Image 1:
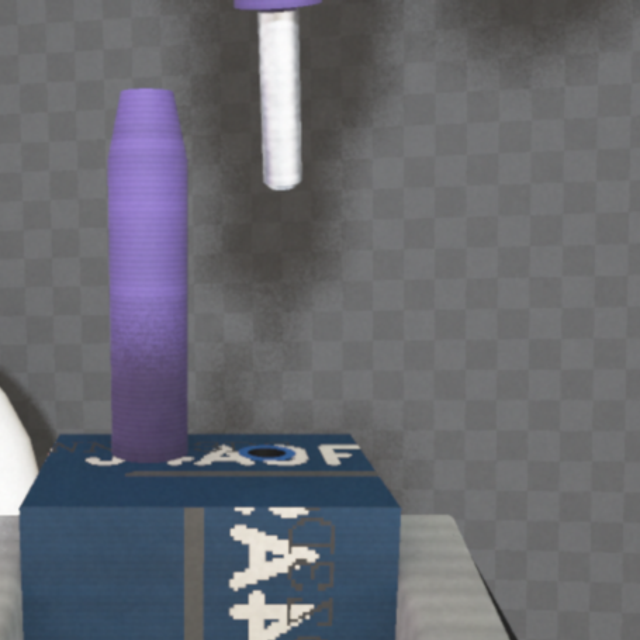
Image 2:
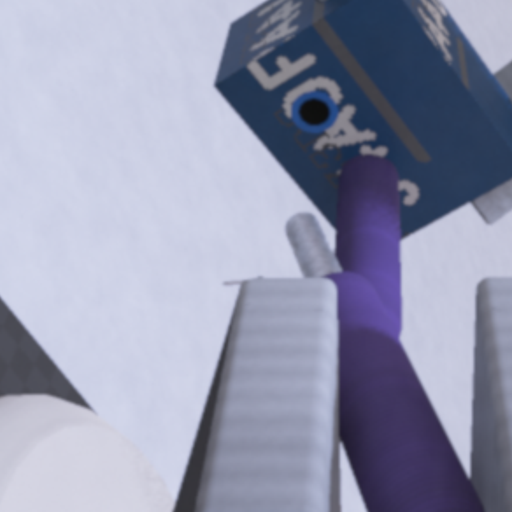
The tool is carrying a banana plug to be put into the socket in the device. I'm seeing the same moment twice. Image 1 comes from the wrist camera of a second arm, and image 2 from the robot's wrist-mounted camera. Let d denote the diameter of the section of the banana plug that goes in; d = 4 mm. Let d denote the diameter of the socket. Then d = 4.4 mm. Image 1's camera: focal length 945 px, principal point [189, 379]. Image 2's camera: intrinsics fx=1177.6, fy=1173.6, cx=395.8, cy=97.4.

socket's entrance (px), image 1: [266, 453]
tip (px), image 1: [282, 186]
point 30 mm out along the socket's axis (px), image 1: [271, 180]
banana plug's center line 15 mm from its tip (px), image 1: [278, 36]
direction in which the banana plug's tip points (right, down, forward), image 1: [0.07, 0.89, 0.44]
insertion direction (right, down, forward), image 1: [0.00, 0.98, 0.18]
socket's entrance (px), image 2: [314, 112]
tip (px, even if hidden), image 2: [301, 225]
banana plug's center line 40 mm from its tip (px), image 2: [397, 447]
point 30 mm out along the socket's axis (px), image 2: [301, 238]
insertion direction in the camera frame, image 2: [-0.01, -0.47, 0.88]
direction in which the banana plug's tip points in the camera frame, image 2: [-0.27, -0.37, 0.89]
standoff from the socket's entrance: 29.4 mm
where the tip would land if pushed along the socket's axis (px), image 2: [313, 103]
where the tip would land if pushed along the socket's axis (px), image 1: [277, 454]
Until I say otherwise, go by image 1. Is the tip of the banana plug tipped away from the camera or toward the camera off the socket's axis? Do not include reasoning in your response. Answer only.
away
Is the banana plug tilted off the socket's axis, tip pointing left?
no
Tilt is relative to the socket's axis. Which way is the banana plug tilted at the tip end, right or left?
Right
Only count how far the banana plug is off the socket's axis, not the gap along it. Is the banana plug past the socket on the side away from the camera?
No
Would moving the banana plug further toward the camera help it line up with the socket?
No
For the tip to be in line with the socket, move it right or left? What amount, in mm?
left, 1.2 mm
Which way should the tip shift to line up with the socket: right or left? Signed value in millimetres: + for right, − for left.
-1.2
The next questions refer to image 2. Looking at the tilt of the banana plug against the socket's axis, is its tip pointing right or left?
left
